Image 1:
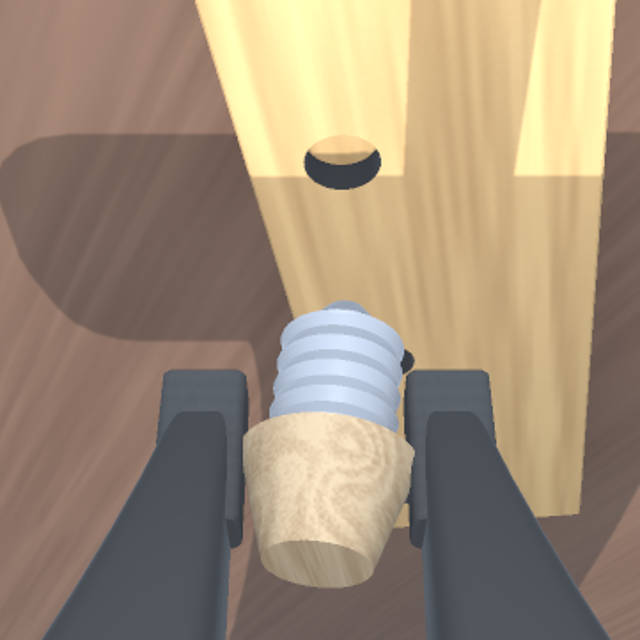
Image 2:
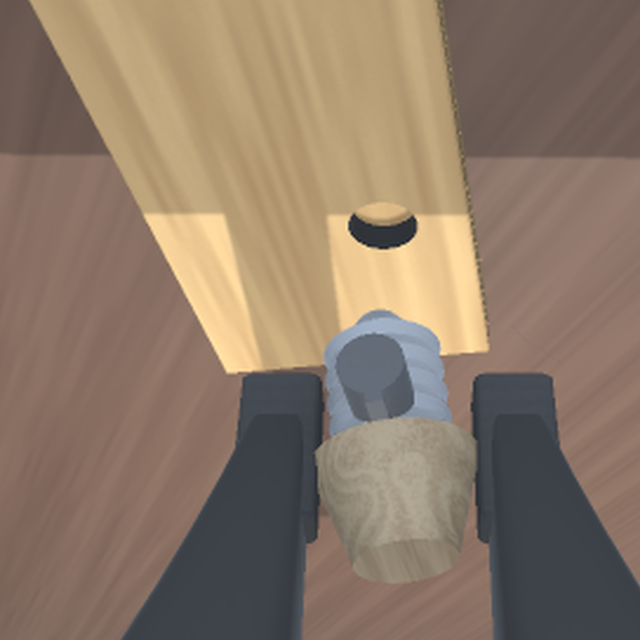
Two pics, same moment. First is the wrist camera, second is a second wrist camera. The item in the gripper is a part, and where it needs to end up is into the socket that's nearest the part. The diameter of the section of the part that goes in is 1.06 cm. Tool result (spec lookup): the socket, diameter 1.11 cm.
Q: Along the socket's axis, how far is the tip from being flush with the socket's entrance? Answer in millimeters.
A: 23 mm
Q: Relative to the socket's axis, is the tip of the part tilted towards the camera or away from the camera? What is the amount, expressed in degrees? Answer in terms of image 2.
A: 0°
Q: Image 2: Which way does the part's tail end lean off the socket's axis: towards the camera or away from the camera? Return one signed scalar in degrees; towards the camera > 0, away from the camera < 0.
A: 0
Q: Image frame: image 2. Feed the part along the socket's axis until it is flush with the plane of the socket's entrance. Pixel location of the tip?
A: (381,203)
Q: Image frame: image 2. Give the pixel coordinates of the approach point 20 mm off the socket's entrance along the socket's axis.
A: (381,328)
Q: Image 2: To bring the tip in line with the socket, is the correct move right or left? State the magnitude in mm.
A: 0 mm
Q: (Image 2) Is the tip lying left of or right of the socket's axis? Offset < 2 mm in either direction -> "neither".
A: neither
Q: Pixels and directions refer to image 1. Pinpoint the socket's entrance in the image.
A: (342,163)
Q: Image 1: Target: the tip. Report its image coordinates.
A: (346,312)
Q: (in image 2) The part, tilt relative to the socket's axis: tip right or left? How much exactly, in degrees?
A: Left, 6°
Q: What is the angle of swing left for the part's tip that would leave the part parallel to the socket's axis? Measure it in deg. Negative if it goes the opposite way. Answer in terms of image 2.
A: -6
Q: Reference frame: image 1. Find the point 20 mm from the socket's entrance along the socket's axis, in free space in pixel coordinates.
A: (344,272)
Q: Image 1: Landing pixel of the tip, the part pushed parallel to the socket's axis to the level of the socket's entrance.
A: (343,189)
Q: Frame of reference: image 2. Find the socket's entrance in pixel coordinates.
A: (383,226)
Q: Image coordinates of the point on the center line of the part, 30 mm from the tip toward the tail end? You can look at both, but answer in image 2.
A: (401,515)
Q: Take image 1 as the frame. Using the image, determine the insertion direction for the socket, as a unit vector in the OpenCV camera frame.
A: [-0.01, -0.80, 0.60]
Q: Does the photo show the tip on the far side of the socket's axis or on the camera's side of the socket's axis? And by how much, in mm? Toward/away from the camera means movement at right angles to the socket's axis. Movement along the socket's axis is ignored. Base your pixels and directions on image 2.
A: Camera's side, 5 mm
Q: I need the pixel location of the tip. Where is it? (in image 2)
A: (378,320)
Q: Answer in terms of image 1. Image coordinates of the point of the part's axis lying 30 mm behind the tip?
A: (322,515)
